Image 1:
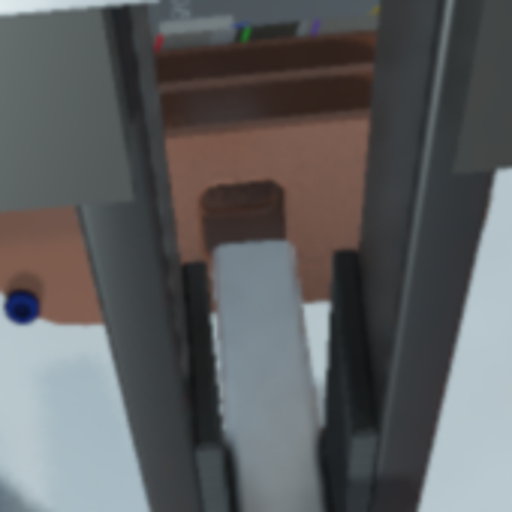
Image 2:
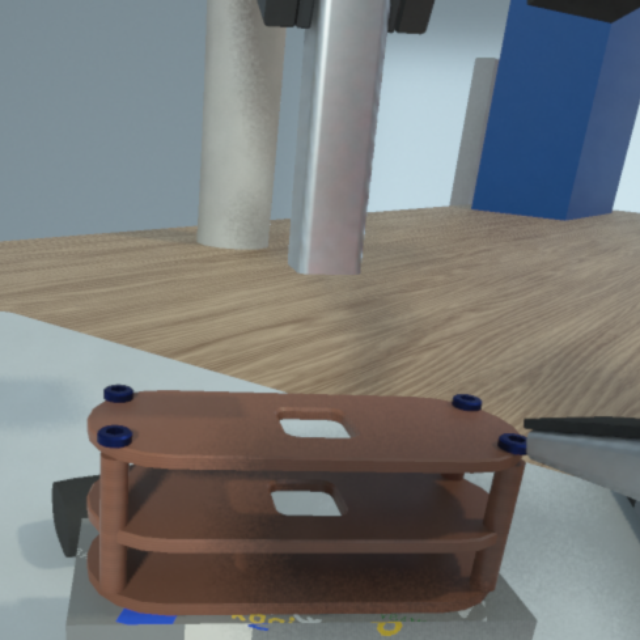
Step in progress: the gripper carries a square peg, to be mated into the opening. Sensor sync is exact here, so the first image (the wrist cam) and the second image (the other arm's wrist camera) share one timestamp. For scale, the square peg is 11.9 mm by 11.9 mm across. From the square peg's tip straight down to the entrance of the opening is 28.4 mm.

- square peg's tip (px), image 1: (254, 280)
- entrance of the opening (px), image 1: (244, 223)
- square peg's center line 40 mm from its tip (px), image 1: (273, 452)
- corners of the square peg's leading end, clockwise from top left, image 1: (210, 246), (294, 239), (297, 312), (216, 319)
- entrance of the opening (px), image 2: (315, 421)
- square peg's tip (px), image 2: (322, 268)
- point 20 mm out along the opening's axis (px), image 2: (328, 320)
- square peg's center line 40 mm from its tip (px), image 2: (345, 28)
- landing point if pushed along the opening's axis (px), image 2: (306, 408)
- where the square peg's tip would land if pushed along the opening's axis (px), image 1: (239, 186)

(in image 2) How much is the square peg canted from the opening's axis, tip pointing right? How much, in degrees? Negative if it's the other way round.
+1

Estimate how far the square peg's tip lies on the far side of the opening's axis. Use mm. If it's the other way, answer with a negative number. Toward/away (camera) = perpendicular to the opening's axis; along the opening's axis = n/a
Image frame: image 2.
+6.1

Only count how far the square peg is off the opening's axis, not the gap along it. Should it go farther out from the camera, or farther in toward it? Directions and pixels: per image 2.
Farther in toward the camera, 6.1 mm.
